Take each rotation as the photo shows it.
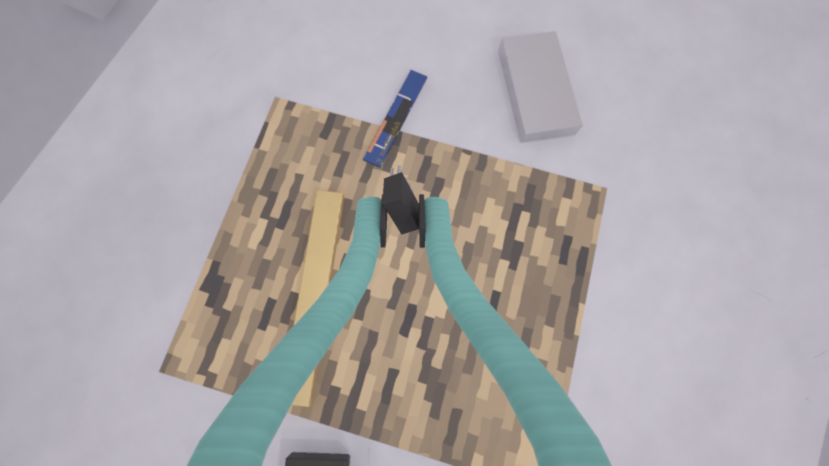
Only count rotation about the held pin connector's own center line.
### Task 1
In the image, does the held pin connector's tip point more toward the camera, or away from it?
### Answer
away
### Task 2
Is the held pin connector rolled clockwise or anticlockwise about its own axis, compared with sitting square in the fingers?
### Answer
anticlockwise
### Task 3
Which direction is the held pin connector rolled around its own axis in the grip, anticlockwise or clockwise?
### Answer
anticlockwise
